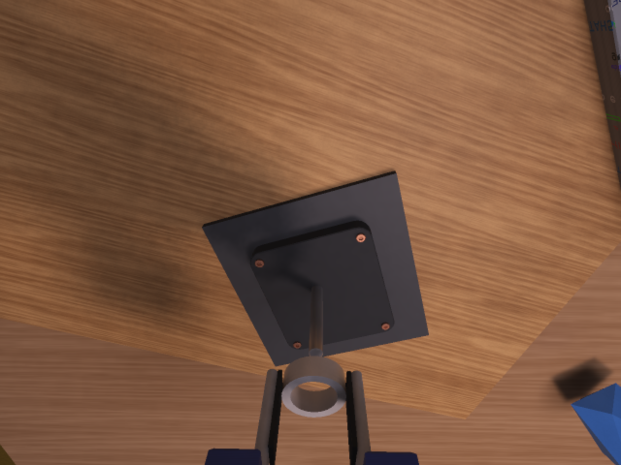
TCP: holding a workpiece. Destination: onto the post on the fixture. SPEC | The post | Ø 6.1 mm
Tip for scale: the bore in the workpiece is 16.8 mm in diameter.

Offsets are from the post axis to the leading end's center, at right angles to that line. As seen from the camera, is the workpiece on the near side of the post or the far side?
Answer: near
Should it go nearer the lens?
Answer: No
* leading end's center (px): (314, 376)
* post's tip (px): (315, 354)
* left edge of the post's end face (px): (309, 354)
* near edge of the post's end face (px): (316, 349)
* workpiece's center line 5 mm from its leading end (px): (314, 388)
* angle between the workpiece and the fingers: 0 degrees
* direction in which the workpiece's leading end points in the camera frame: [0.01, -0.49, 0.87]
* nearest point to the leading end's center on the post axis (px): (315, 384)
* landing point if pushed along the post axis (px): (315, 347)
